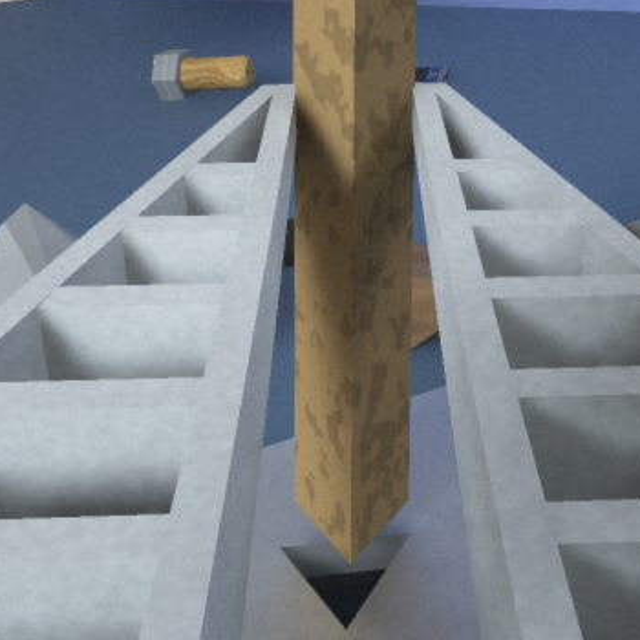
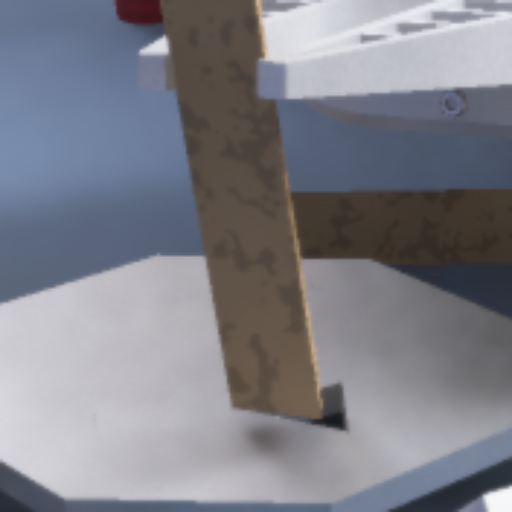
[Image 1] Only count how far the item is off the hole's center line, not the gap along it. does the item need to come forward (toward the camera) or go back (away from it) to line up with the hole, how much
forward, 4.4 mm
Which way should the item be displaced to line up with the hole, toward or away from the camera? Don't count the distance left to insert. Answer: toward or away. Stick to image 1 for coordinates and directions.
toward
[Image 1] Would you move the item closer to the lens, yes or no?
Yes
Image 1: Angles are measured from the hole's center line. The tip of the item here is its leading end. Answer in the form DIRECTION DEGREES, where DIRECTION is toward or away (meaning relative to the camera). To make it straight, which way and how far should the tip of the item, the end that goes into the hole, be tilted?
away 4.5
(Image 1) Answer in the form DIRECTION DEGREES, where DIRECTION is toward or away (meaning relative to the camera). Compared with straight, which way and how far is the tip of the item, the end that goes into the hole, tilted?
toward 4.5
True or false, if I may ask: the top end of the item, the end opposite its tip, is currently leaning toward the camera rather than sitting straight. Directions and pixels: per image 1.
False
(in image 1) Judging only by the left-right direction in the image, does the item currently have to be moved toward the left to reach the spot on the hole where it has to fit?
Yes
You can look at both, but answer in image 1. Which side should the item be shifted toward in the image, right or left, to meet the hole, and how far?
Left, 1.3 mm
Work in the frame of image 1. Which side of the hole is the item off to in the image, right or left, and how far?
Right, 1.3 mm
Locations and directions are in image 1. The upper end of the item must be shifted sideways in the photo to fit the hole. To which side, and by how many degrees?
Left, 6.0°
